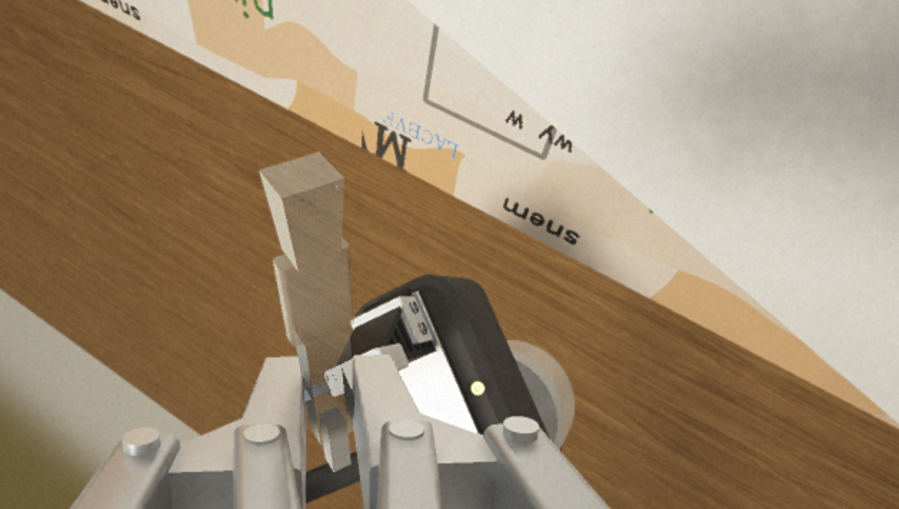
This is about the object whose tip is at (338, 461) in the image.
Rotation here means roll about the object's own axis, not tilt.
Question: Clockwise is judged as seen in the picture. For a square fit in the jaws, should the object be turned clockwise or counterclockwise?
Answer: Clockwise
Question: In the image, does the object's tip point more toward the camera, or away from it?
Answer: Away
